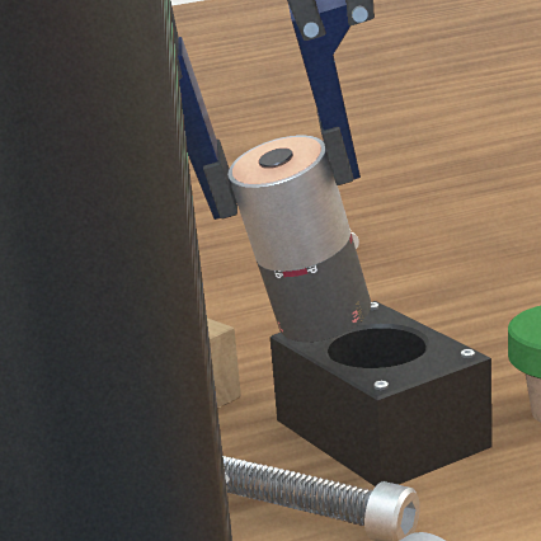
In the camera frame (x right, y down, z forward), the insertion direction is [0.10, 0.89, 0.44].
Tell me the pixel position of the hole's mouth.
(376, 345)

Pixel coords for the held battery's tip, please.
(324, 314)

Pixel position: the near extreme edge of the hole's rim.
(378, 366)

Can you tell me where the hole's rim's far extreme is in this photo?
(374, 325)

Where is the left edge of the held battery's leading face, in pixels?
(278, 325)

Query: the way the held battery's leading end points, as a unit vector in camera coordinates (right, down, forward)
[0.30, 0.79, 0.53]

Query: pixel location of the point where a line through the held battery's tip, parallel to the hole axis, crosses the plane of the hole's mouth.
(327, 346)

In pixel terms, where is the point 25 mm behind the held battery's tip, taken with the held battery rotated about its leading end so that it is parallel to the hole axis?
(320, 247)

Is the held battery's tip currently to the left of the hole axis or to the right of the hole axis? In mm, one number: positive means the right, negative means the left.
-17.1

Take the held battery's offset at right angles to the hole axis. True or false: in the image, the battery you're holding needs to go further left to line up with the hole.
False

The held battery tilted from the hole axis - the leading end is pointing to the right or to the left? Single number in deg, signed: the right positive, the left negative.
11

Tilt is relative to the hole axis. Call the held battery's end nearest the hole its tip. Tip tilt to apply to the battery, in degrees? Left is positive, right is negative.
+11°

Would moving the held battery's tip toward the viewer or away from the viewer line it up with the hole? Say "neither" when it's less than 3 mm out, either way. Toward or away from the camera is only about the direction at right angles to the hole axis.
neither

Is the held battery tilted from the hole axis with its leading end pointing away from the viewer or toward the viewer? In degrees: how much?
Away, 8°

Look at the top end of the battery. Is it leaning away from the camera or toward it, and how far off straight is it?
Toward the camera, 8 degrees
